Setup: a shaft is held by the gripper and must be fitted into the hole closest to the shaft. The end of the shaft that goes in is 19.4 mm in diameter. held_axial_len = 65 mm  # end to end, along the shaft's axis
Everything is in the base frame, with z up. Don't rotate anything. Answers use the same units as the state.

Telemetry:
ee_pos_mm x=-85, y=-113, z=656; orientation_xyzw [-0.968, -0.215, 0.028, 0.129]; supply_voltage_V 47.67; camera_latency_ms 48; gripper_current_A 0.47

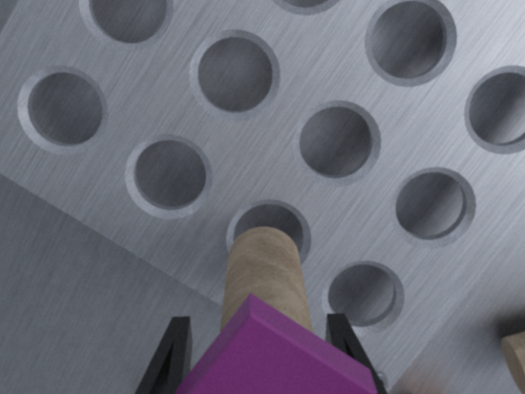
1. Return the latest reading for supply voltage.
47.67 V
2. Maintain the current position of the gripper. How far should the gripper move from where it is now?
x=0, y=0, z=0
